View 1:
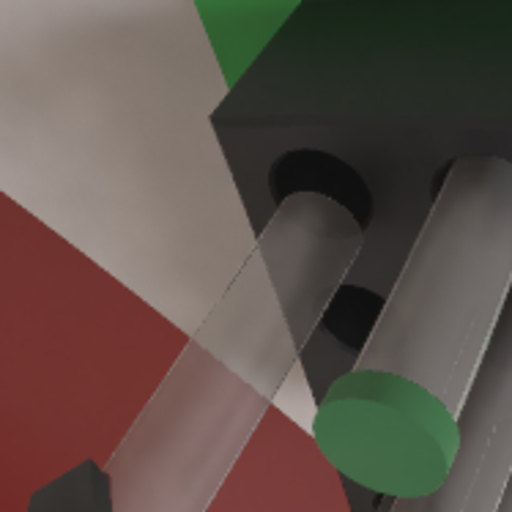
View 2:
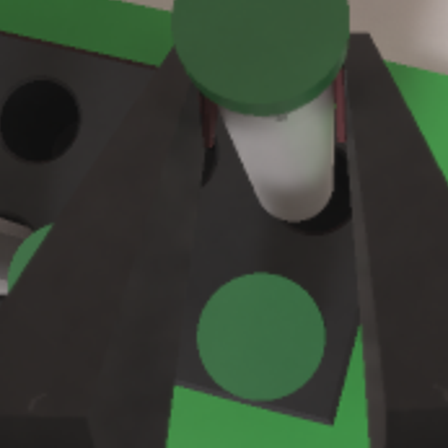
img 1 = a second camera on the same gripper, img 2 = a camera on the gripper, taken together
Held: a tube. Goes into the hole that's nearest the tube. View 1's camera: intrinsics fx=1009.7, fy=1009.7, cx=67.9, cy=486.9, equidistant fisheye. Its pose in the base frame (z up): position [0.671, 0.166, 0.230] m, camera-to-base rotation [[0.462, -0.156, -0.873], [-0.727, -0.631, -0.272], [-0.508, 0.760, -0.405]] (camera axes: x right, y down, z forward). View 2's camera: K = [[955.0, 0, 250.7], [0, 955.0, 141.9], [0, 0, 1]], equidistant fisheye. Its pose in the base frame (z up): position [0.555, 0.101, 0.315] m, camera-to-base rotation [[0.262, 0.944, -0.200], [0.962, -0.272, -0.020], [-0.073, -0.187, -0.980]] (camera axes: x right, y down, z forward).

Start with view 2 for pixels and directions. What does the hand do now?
Swing the tube's rear end 2.1° down in the image, pivoting on its tip. Shift the tube 5.3 mm right. Then slide it straight in.
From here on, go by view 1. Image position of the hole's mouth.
(320, 195)
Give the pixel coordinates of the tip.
(322, 224)
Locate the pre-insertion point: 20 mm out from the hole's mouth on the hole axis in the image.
(286, 250)
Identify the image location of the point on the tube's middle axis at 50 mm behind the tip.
(222, 383)
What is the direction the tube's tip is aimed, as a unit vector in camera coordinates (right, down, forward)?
[0.53, -0.76, 0.37]
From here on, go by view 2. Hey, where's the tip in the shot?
(294, 183)
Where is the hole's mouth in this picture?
(314, 188)
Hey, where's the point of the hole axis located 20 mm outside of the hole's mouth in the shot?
(313, 176)
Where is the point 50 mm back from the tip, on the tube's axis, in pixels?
(285, 140)
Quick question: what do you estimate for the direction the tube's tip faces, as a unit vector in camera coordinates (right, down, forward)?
[0.08, 0.22, 0.97]
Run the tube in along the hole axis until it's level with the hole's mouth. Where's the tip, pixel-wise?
(294, 185)
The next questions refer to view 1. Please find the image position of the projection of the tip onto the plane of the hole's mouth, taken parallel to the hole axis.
(328, 213)
